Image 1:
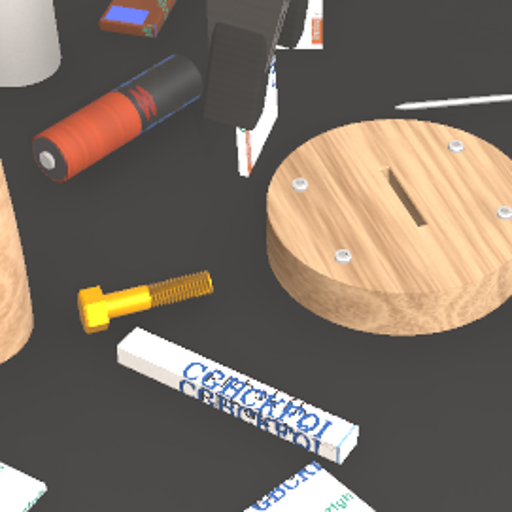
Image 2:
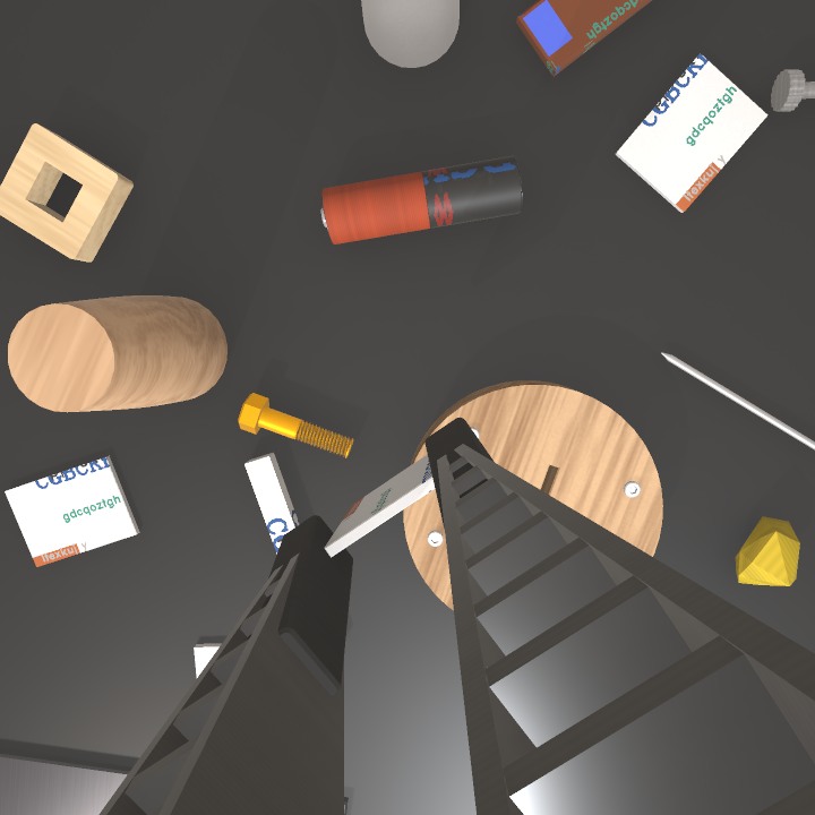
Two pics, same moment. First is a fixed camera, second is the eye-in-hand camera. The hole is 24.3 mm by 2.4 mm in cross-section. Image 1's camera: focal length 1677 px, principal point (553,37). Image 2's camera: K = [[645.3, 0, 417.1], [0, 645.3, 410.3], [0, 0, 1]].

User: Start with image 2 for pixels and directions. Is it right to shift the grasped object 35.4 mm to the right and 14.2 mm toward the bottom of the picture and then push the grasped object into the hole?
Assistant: Not yet. Swing the grasped object's tail end 3° to the right, pivoting on its leading end. Turn it 37° anticlockwise, as seen from its tail end. Then make that move, and slide it straight in.
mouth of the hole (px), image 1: (403,195)
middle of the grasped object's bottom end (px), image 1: (259,145)
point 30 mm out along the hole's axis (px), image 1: (409,102)
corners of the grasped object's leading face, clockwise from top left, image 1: (269,114), (277,115), (248,177), (239,175)
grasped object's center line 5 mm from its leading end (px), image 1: (258,128)
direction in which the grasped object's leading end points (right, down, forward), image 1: [-0.05, 0.82, 0.58]
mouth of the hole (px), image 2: (538,509)
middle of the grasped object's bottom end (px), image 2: (399,478)
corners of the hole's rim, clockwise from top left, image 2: (550,465), (558,467), (527,552), (518,549)
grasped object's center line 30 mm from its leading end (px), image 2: (384,513)
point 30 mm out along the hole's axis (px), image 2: (561,547)
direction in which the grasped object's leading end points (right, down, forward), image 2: [0.07, -0.10, 0.99]
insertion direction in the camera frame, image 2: [0.02, -0.13, 0.99]
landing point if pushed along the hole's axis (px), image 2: (404,455)
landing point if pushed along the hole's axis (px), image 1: (259,226)

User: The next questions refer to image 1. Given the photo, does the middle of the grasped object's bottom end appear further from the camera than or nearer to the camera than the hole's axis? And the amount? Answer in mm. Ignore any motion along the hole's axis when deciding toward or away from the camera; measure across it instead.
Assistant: nearer, 12.8 mm
